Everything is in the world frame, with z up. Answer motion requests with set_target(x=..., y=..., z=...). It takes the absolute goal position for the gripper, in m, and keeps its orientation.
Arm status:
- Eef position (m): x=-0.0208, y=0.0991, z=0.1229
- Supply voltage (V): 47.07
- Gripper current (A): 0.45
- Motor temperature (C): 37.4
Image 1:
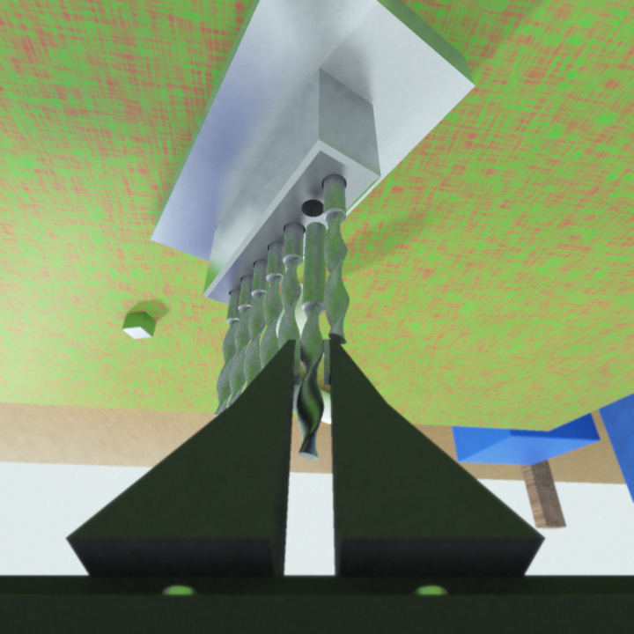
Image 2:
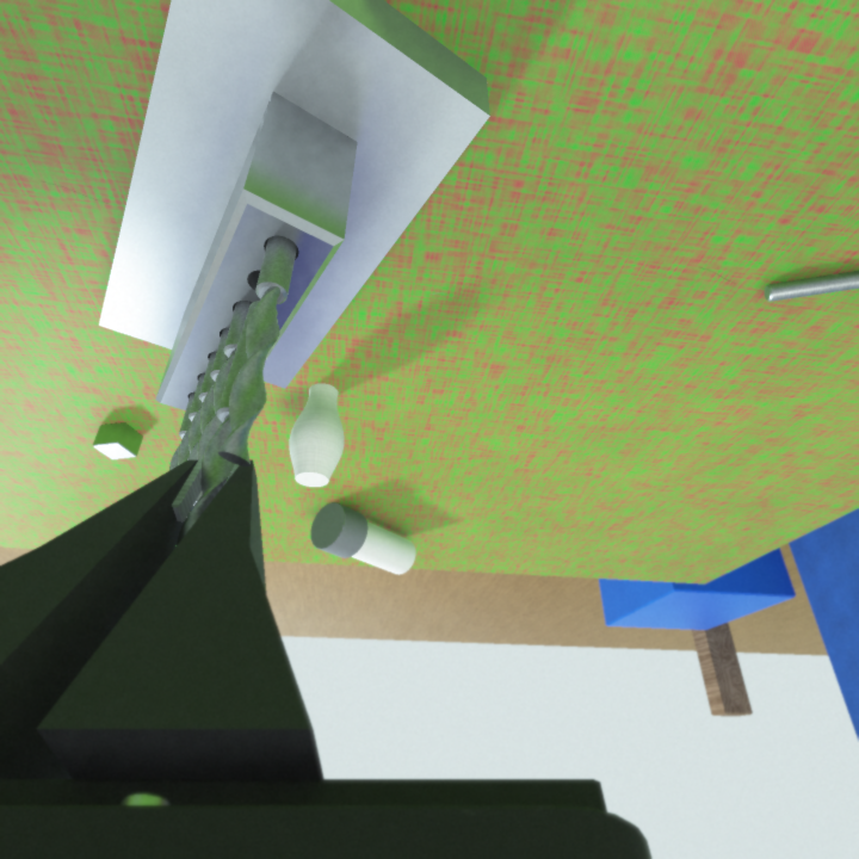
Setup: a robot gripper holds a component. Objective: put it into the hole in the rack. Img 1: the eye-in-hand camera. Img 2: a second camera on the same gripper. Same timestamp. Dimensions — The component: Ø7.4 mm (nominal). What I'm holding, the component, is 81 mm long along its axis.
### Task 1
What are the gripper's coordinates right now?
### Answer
x=-0.0208, y=0.0991, z=0.1229
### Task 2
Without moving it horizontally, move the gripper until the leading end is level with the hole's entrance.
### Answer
set_target(x=-0.0208, y=0.0991, z=0.1142)
